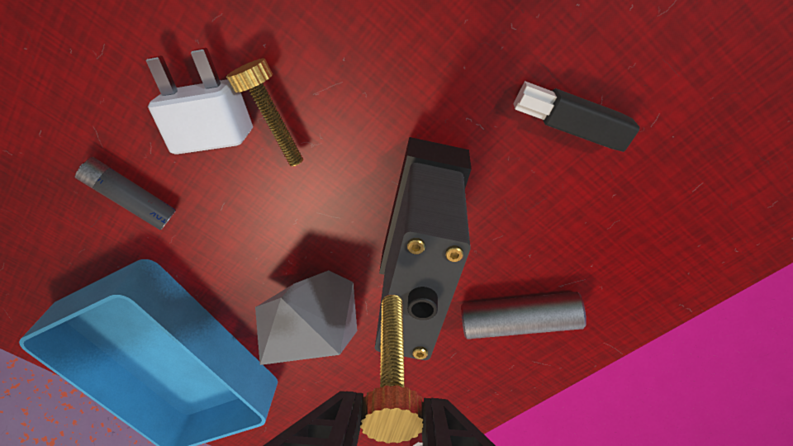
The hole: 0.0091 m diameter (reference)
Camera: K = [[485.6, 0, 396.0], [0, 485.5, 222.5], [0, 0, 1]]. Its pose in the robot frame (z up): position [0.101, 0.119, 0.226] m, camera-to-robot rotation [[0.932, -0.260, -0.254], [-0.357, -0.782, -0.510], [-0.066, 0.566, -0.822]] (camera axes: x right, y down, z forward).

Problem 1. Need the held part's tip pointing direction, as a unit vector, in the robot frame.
[-0.05, 0.07, -1.00]
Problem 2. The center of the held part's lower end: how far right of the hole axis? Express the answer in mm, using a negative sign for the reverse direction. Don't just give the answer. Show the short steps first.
Tip at (392, 301), hole at (422, 310)
Gap along the axis ≈ 6.4 mm
Pushed straight in, it lands at (393, 289)
Its miss has a component of 30.4 px left
Scale that way ≈ 2.51 px/mm
Offset = 30.4 / 2.51 = 12.1 mm
Answer: -12.1
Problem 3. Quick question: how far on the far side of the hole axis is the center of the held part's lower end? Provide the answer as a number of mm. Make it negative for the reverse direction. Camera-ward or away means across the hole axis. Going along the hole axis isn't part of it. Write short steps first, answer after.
Tip at (392, 301), hole at (422, 310)
Gap along the axis ≈ 6.4 mm
Pushed straight in, it lands at (393, 289)
Its miss has a component of 18.1 px toward the camera
Scale that way ≈ 1.84 px/mm
Offset = 18.1 / 1.84 = 9.8 mm
Answer: -9.8
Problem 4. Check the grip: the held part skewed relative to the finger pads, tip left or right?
left
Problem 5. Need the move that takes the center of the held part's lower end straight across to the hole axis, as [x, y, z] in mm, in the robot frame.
[7.3, -13.8, 0.0]
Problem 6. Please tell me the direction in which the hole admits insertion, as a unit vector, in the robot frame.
[0.00, 0.00, -1.00]
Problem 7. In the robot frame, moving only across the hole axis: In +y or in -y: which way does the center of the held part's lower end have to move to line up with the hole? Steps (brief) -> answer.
Move right ≈ 12.1 mm, along [0.92, -0.39, 0.00]
Move away from the camera ≈ 9.8 mm, along [-0.39, -0.92, 0.00]
y: 12.1 × -0.39 + 9.8 × -0.92 = -13.7 mm
Answer: -y
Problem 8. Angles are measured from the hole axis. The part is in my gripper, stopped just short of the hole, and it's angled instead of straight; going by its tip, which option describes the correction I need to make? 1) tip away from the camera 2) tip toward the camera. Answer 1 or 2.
1
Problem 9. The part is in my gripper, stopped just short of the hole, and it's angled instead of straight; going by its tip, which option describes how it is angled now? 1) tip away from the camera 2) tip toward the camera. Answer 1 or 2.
2
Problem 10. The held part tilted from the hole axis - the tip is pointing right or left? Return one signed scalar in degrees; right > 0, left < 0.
-4
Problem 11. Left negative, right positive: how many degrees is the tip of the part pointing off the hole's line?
-4°
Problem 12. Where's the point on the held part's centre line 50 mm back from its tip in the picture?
(392, 423)
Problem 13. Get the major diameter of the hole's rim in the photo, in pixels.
23 px
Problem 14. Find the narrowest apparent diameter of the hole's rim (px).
16 px
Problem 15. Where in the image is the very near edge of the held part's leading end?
(392, 294)
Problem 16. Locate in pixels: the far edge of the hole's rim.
(421, 318)
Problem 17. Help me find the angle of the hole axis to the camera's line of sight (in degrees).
45 deg
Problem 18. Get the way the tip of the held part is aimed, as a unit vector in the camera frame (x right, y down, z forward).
[-0.01, -0.60, 0.80]
